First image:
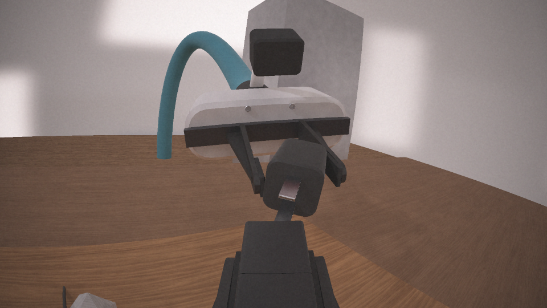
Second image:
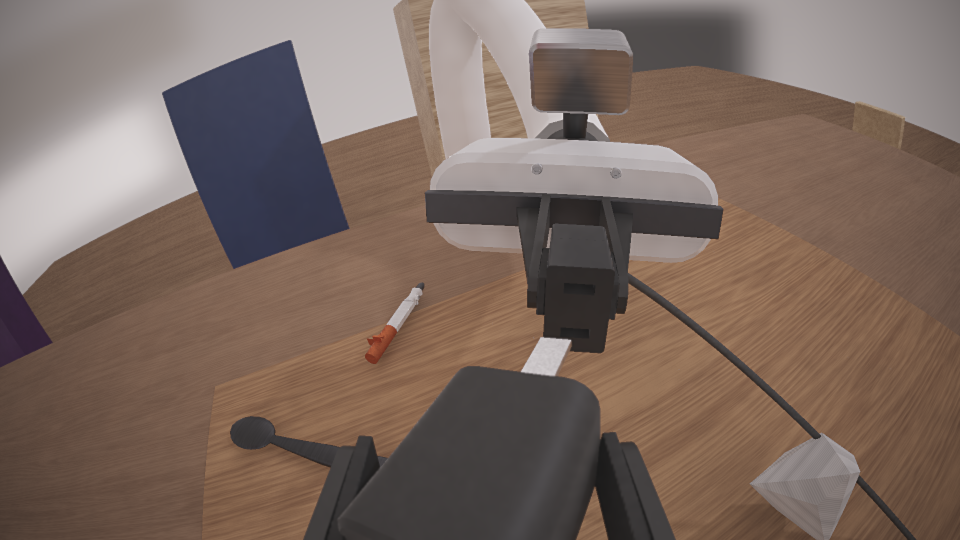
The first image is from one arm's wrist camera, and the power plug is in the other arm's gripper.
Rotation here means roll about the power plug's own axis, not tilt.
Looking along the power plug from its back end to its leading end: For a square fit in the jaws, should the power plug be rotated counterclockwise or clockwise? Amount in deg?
clockwise, 10°
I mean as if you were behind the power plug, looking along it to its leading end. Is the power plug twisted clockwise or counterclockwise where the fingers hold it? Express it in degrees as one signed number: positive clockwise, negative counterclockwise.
-10
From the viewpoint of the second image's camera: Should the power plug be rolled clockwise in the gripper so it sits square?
yes
